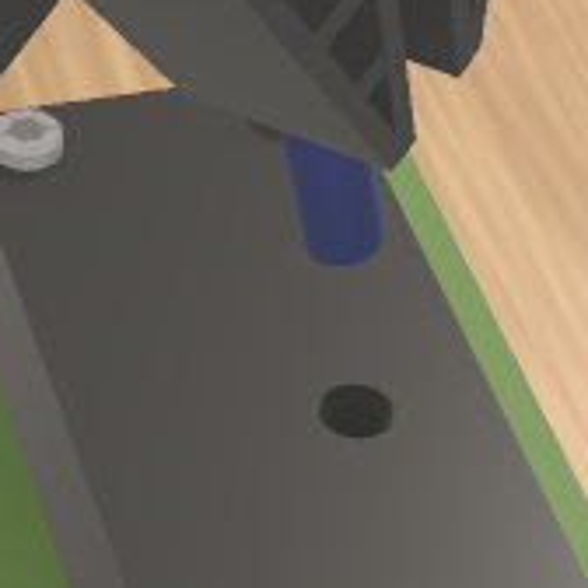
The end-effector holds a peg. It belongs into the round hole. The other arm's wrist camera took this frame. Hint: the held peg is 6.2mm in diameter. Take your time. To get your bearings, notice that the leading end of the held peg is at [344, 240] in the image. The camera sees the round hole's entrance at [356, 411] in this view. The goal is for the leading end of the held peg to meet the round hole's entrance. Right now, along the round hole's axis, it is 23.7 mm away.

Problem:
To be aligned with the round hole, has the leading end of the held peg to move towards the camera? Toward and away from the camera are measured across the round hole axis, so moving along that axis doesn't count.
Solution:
no
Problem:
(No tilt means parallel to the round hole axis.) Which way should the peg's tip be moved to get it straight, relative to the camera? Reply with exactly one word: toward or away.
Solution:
toward
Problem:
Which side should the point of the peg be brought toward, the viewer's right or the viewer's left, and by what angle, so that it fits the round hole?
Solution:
The viewer's left, 12°
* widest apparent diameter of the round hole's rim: 78 px
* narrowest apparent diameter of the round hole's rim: 54 px
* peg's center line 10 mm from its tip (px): [328, 159]
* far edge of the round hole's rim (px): [359, 384]
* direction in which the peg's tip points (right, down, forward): [0.21, 0.53, 0.82]
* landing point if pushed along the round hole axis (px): [316, 454]
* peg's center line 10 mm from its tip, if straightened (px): [358, 140]
